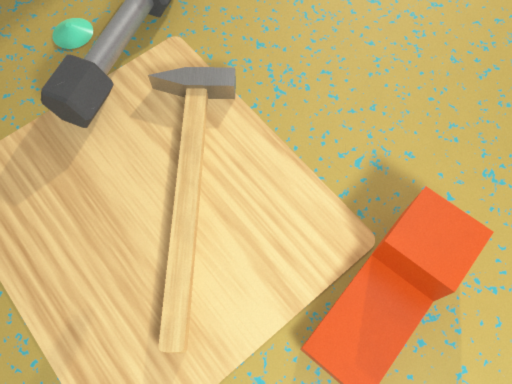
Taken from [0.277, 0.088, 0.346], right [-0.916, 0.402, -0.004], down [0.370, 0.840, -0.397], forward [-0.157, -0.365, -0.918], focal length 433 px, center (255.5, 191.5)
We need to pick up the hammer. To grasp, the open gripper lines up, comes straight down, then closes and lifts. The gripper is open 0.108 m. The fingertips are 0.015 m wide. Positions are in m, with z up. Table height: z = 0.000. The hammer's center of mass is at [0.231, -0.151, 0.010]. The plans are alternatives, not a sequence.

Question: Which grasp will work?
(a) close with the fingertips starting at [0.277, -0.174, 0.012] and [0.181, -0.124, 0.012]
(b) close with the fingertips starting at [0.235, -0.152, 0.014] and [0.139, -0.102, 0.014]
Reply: (a)

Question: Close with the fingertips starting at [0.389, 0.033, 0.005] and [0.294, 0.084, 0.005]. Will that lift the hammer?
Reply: No

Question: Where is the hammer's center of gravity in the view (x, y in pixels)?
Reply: [198, 100]

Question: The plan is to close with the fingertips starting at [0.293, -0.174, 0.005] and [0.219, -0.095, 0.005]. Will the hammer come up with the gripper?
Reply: Yes.
